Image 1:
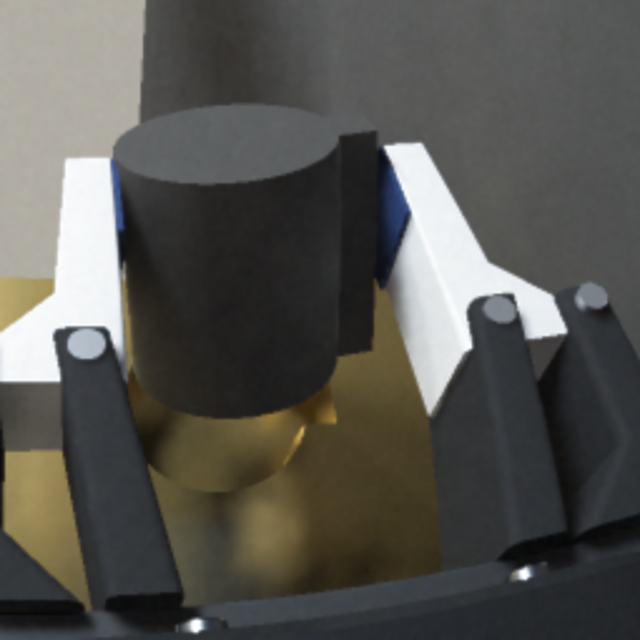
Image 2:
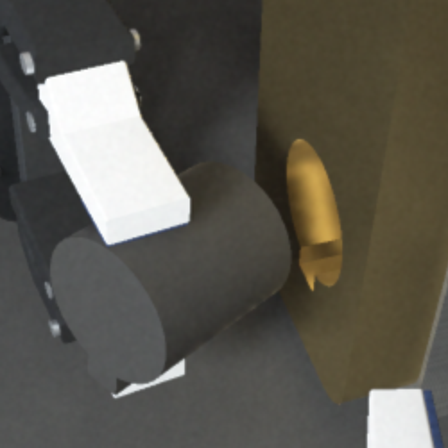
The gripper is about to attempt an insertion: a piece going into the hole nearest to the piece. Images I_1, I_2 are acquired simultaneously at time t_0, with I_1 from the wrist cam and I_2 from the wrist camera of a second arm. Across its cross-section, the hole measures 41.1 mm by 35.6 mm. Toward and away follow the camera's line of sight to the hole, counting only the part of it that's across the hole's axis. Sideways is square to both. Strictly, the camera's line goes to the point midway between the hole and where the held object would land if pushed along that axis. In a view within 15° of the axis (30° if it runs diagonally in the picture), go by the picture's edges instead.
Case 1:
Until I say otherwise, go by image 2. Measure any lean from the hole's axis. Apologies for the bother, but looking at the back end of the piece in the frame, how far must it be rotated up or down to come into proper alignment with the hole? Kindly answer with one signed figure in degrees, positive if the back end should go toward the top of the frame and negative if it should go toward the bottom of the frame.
+16°
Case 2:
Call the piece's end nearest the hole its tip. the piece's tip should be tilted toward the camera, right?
yes
